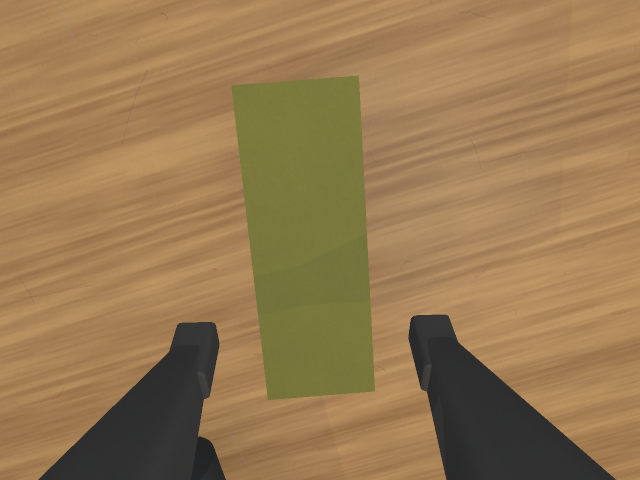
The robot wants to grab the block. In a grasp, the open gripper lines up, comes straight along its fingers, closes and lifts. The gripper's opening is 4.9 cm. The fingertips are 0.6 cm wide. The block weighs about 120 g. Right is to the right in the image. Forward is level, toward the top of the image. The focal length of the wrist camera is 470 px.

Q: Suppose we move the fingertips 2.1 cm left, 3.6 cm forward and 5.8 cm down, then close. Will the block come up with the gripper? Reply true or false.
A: false

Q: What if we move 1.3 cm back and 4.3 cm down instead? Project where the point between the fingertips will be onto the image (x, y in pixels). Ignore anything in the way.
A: (312, 311)

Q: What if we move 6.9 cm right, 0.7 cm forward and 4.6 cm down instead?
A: (510, 252)

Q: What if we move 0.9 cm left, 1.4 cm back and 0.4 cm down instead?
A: (280, 371)
